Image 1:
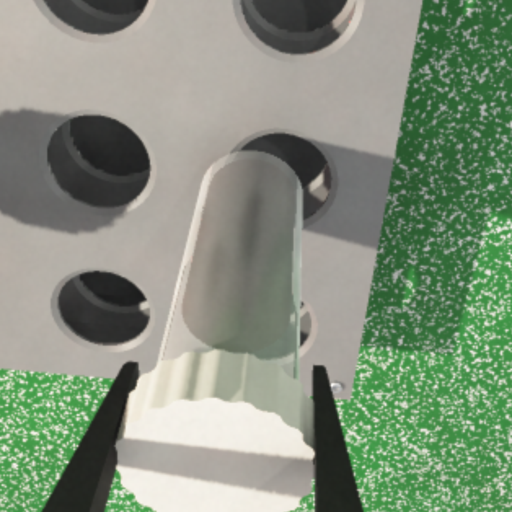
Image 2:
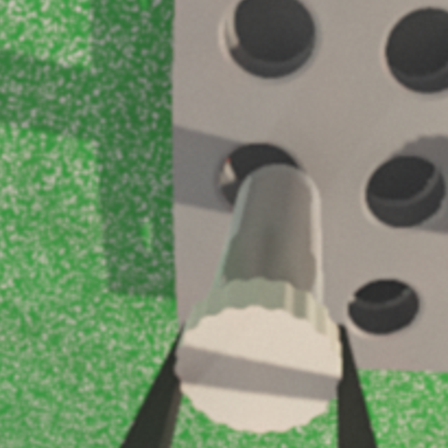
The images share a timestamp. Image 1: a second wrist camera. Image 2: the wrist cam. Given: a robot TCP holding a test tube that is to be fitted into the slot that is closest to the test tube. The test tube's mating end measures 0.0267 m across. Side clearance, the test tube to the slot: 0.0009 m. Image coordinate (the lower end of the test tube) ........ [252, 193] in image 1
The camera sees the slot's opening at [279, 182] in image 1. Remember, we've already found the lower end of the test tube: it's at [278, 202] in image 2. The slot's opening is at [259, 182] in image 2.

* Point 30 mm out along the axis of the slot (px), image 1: [275, 238]
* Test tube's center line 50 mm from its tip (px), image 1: [234, 322]
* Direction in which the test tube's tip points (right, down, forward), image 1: [0.02, -0.54, 0.84]
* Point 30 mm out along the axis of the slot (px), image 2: [251, 227]
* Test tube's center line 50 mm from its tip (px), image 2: [268, 283]
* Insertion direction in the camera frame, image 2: [-0.01, -0.46, 0.89]
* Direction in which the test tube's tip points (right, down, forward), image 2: [-0.01, -0.39, 0.92]
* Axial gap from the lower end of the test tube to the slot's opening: 10.5 mm
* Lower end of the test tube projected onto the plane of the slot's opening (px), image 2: [280, 187]
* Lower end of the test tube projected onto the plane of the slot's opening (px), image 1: [254, 175]
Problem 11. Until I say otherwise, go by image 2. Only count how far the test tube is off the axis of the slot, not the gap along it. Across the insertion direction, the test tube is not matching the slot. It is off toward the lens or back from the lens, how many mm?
Back from the lens, 0.8 mm.
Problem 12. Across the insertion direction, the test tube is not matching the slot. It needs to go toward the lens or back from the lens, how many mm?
Toward the lens, 0.8 mm.
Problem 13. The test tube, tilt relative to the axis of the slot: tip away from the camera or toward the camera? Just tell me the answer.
Away
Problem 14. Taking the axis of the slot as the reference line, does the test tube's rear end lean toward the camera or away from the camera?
Toward
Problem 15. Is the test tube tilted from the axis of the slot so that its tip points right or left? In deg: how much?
Right, 1°
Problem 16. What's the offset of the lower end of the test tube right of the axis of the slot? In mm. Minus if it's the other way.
7.2
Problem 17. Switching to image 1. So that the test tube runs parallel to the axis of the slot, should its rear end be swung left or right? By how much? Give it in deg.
Left, 1°
